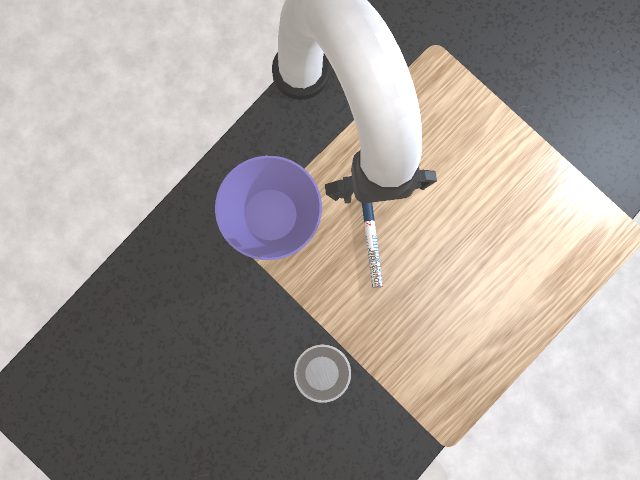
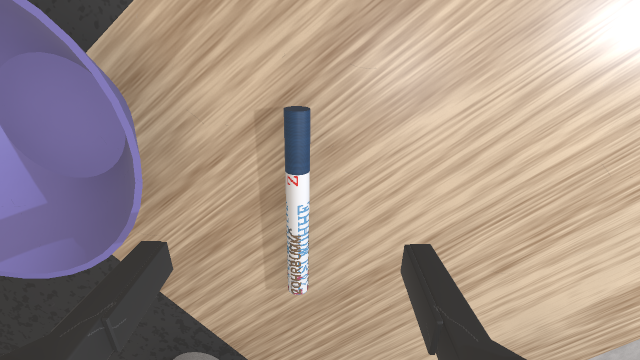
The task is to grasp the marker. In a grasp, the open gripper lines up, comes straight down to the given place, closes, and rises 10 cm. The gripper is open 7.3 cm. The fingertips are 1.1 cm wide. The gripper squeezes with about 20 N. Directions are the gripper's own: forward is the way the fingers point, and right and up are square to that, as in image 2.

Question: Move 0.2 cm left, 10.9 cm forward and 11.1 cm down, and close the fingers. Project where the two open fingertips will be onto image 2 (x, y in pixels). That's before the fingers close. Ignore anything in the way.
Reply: (256, 281) and (348, 282)

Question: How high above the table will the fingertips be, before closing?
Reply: 0.6 cm

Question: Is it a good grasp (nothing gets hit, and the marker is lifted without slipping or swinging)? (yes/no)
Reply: yes
